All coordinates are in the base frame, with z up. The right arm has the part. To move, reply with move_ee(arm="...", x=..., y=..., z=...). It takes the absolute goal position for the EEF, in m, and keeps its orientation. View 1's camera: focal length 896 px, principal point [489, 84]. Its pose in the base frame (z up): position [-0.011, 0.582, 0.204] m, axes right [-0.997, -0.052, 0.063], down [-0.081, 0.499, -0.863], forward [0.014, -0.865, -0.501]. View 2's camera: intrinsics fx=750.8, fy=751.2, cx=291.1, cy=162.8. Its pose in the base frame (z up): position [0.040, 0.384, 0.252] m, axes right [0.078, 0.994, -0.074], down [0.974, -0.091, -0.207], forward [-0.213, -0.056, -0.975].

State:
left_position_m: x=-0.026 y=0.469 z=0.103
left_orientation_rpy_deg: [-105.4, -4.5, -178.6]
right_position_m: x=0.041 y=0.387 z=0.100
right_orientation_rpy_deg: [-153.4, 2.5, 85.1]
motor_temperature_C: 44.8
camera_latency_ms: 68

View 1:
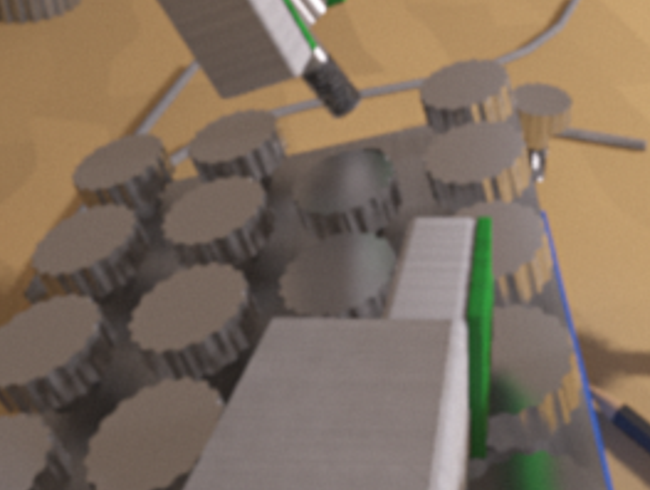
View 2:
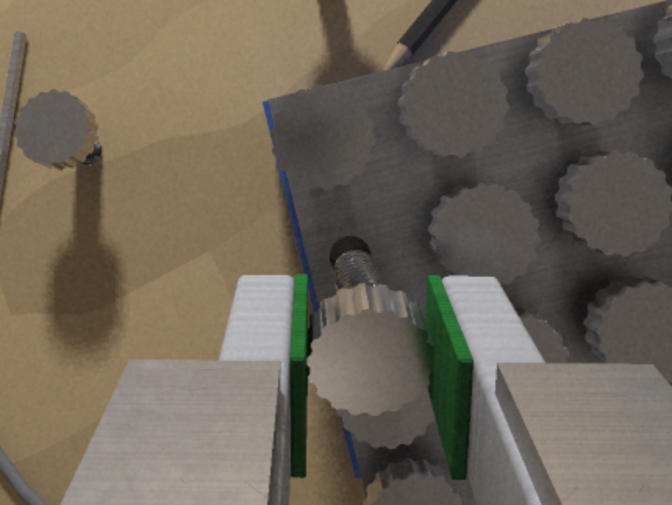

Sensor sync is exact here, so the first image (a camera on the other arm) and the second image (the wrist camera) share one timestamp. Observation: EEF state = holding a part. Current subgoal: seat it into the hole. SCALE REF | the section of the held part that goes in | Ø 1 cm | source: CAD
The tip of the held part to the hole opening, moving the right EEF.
move_ee(arm="right", x=0.037, y=0.386, z=0.083)
